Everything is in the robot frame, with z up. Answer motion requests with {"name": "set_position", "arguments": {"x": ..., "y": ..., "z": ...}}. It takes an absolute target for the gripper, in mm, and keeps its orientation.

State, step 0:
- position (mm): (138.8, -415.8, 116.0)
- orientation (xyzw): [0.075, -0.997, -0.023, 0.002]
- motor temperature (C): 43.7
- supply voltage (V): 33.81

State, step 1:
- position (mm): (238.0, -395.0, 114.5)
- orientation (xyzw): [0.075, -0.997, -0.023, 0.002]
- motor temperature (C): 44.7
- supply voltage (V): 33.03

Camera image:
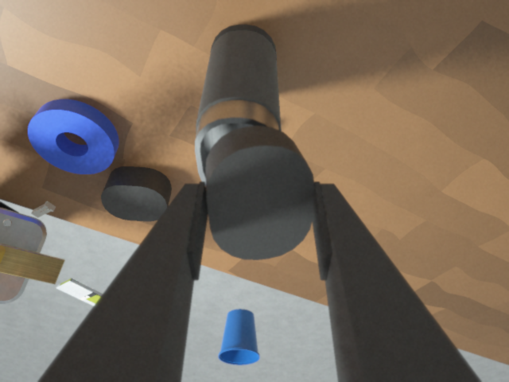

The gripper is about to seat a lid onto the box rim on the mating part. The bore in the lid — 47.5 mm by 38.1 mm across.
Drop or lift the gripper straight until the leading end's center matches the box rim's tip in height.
{"name": "set_position", "arguments": {"x": 238.0, "y": -395.0, "z": 103.8}}
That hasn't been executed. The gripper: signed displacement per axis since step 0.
(99.2, 20.8, -1.5)
